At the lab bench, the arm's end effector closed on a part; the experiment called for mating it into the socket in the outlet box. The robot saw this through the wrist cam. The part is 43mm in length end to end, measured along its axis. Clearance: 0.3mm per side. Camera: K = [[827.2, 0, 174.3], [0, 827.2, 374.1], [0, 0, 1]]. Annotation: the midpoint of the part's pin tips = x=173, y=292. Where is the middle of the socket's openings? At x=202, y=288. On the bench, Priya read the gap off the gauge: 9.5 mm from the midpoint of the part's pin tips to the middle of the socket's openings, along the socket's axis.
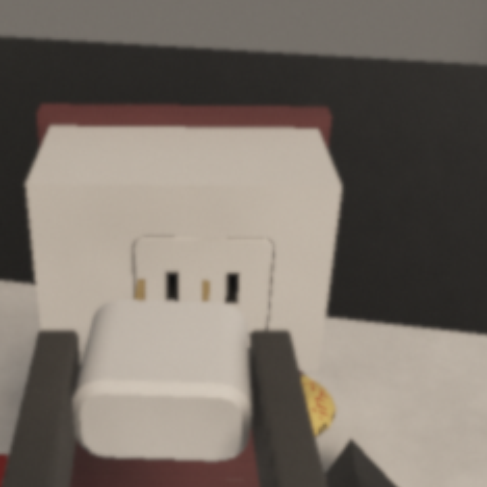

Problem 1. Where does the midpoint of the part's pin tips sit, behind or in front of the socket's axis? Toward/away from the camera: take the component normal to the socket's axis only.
in front

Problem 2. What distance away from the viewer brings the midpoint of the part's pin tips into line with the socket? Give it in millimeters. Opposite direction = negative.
4.3

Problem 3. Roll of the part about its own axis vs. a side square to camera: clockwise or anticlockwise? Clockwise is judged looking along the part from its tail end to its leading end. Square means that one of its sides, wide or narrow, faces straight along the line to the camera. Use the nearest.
anticlockwise

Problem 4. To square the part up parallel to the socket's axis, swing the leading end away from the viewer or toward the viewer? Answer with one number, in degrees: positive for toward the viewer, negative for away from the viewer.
0.0

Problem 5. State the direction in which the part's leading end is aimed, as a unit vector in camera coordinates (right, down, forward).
[0.05, -0.57, 0.82]

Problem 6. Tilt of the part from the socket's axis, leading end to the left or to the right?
right

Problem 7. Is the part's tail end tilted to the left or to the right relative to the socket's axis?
left

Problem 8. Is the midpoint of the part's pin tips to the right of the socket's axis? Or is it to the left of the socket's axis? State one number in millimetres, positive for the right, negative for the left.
-5.8

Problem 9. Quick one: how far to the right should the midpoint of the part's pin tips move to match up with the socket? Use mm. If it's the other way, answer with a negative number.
5.8

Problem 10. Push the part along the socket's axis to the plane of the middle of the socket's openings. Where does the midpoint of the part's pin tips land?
x=174, y=270

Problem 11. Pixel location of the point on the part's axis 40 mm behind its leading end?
x=162, y=414
